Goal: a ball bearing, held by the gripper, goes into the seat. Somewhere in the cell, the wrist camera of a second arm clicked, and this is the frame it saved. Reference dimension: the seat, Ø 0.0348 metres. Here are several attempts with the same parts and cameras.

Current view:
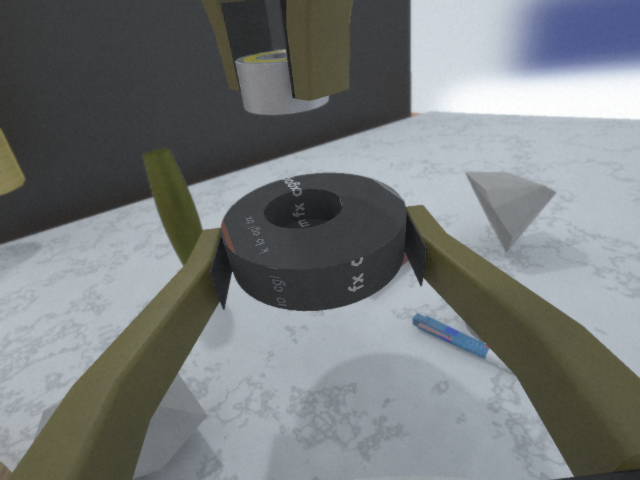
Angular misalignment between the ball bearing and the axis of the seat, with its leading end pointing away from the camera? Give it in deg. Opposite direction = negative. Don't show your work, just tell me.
+1.6

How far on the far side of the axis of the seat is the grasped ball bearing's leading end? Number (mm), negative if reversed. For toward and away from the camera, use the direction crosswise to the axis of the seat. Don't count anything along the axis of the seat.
+14.9

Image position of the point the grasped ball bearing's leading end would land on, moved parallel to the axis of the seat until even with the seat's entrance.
(299, 192)

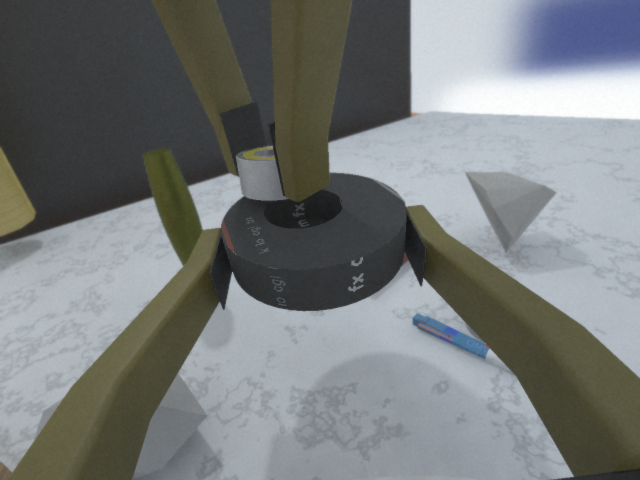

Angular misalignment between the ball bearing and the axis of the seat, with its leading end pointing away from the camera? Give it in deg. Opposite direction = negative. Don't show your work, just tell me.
-8.1

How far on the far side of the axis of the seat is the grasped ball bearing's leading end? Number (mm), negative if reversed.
+16.3

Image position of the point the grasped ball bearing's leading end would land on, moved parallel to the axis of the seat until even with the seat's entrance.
(279, 194)

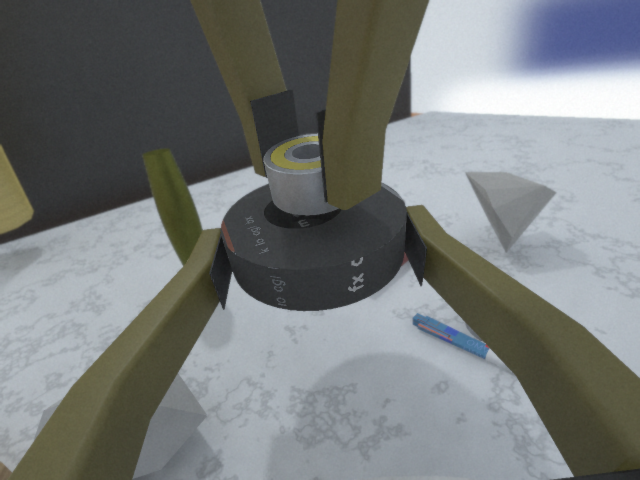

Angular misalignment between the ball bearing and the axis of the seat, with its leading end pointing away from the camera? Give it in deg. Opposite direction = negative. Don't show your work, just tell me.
+3.8

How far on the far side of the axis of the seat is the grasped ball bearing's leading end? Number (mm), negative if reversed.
-8.0

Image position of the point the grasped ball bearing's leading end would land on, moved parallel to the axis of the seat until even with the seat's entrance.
(317, 214)

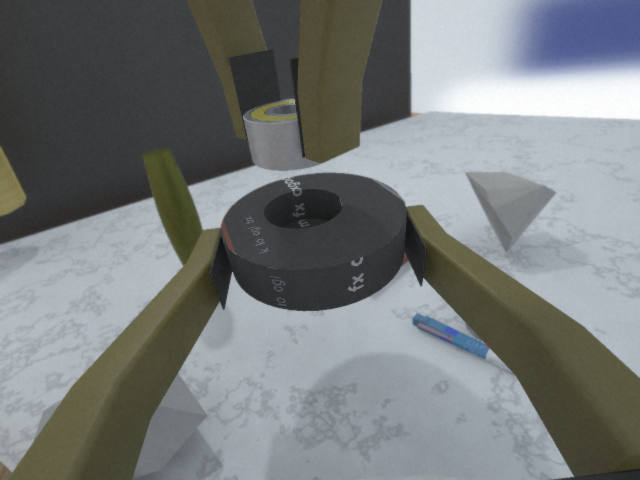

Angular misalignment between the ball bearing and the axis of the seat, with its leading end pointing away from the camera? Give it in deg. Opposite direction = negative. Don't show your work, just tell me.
0.0

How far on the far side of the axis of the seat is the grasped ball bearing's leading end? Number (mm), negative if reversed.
0.0

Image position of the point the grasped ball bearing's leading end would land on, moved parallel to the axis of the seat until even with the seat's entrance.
(303, 206)

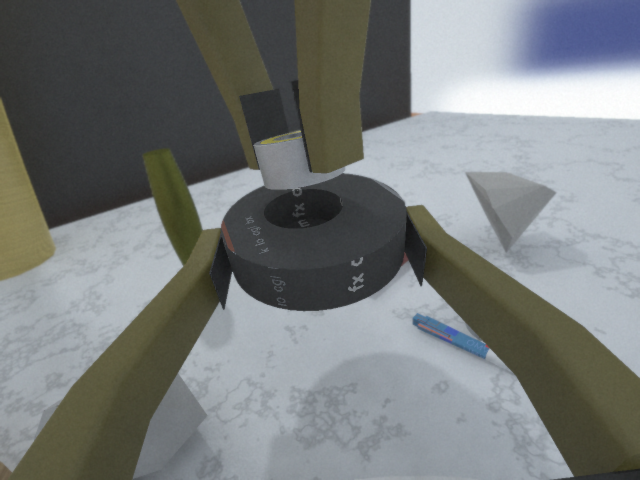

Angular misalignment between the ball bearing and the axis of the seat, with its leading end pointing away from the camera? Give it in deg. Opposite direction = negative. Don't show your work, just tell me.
-11.6

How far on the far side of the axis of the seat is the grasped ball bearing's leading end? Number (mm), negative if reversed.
+0.1

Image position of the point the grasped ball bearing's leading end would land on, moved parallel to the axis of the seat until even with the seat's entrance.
(308, 206)

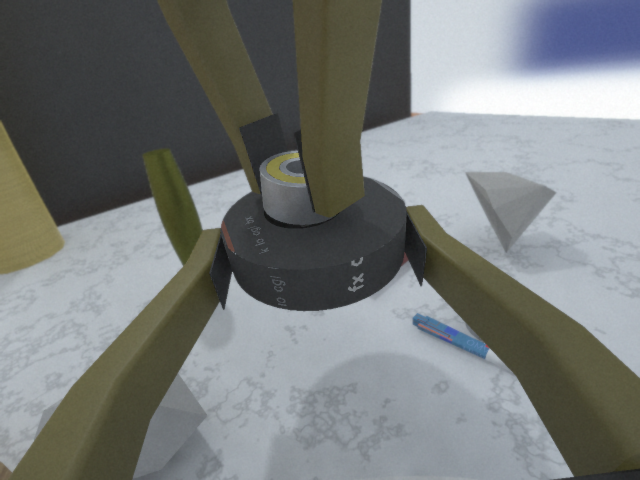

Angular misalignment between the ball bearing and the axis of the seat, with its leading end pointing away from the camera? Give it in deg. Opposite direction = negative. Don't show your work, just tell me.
+3.0

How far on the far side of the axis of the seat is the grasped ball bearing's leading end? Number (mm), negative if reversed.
-0.1

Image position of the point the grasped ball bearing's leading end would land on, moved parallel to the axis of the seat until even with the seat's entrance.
(303, 207)

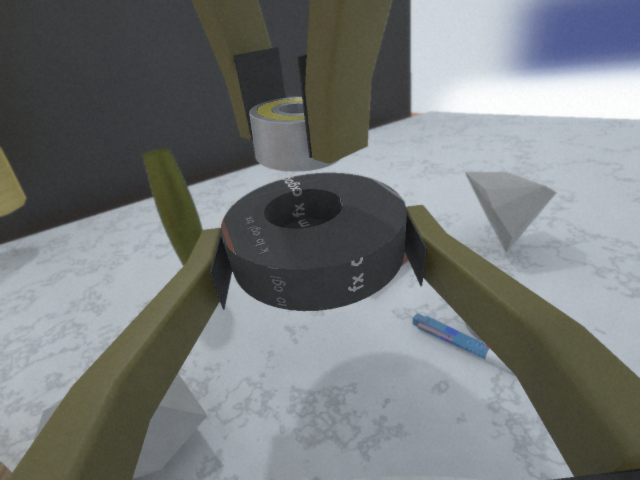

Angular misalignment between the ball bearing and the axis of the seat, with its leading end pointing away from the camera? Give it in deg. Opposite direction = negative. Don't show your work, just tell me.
+1.7

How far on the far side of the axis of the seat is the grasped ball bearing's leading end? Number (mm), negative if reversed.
-2.6

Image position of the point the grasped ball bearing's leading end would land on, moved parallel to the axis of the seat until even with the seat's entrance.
(307, 209)

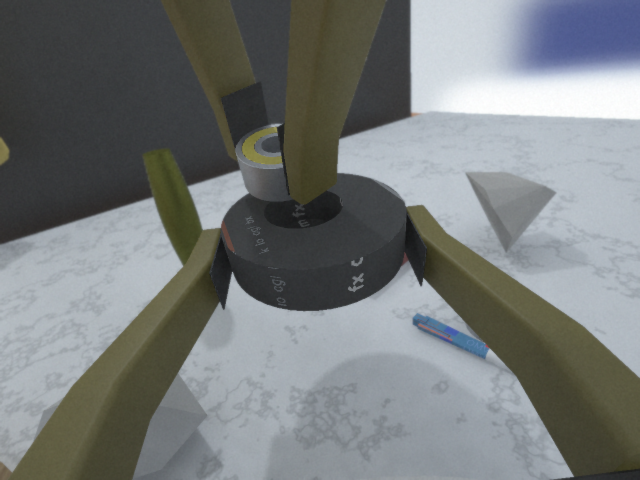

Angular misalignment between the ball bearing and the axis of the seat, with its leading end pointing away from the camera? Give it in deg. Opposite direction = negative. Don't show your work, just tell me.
+13.0

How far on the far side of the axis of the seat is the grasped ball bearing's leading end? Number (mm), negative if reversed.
+13.6

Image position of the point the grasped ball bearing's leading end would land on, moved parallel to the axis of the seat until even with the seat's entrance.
(285, 195)
